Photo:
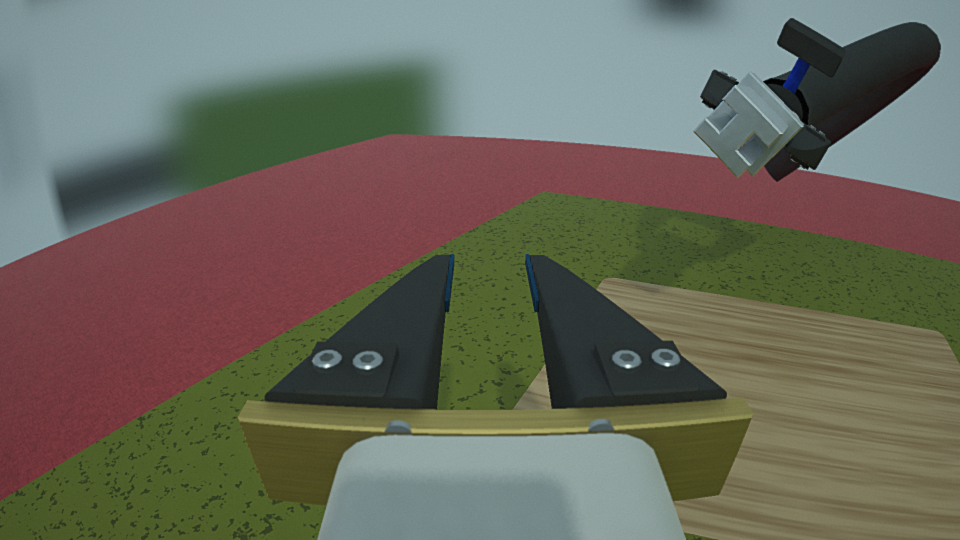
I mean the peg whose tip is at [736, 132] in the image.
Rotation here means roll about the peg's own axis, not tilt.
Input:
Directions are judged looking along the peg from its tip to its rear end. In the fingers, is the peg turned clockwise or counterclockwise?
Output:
Clockwise
